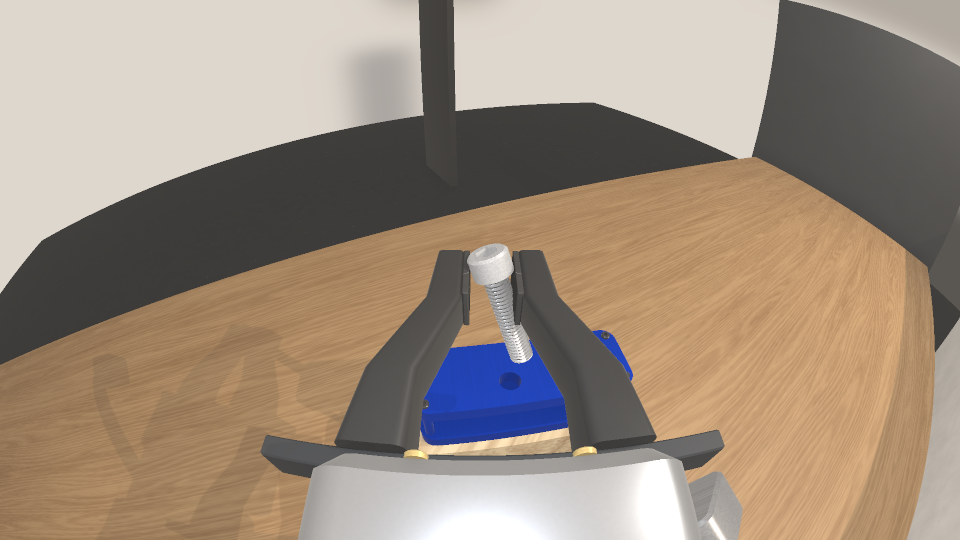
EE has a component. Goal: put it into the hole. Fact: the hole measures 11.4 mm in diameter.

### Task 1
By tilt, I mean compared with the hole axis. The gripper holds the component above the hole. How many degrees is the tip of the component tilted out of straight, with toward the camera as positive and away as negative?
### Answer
+8°
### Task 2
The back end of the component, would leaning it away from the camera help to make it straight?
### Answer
No
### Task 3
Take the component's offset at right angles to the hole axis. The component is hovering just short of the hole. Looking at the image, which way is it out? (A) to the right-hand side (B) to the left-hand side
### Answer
A
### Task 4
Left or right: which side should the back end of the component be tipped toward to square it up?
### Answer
Right
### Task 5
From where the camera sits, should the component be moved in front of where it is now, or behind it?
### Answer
behind
